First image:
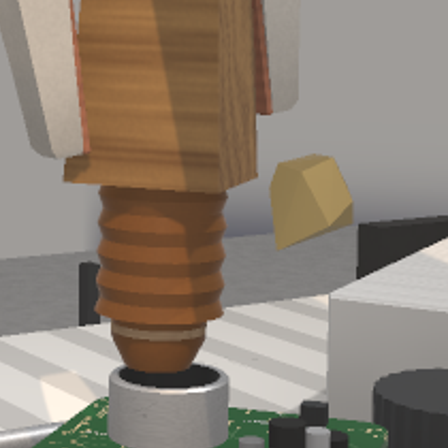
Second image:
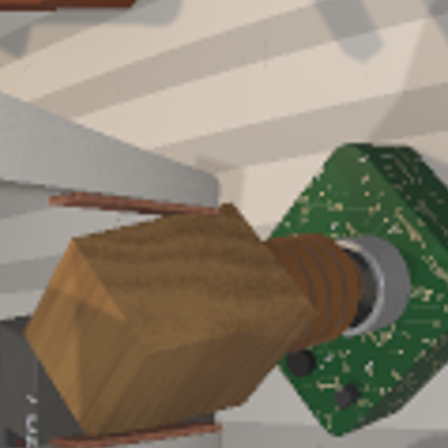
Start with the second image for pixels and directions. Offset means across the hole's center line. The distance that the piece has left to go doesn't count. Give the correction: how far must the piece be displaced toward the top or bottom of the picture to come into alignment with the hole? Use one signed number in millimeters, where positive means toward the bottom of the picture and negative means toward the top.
+1.4 mm
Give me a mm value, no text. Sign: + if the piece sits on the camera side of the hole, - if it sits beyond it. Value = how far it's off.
1.5
